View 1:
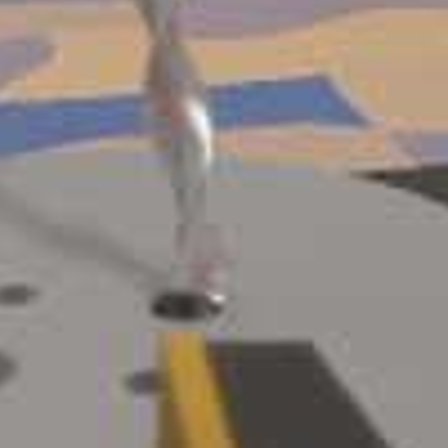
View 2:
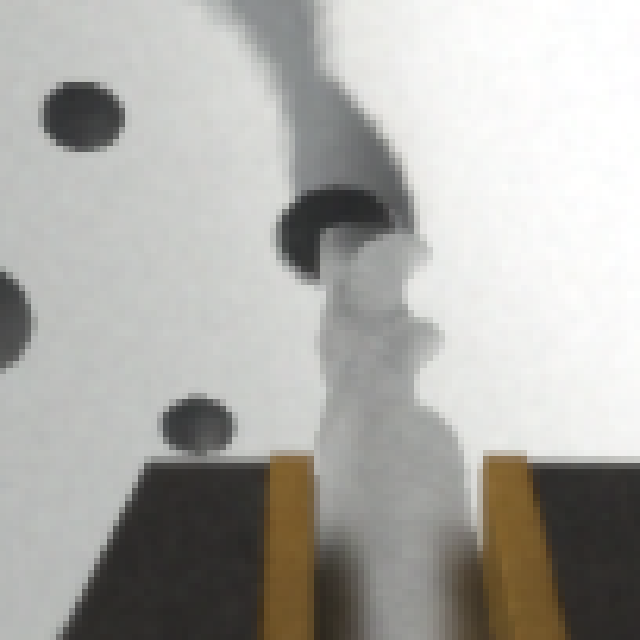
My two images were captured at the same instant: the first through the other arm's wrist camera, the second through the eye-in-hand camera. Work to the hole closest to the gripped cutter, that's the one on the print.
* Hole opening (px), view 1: x=185, y=304
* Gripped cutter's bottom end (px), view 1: x=206, y=286
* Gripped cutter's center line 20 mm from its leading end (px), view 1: x=178, y=116
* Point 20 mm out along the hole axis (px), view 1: x=180, y=142
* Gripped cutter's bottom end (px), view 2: x=375, y=250
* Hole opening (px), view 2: x=337, y=238
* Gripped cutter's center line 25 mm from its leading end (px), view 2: x=382, y=357
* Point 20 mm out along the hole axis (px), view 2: x=341, y=420
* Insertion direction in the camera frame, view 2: [-0.01, -0.61, 0.79]
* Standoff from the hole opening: 1.8 mm
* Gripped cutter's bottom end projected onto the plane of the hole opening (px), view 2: x=374, y=235
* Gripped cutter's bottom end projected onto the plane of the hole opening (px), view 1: x=206, y=300

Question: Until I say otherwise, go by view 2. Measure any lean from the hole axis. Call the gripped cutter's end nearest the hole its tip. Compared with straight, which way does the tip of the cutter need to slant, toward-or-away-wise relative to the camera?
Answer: Toward the camera

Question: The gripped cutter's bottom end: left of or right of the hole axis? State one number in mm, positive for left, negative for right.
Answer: -2.7

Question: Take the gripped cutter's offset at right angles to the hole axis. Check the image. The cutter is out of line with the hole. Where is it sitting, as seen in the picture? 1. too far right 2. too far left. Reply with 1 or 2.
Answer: 1
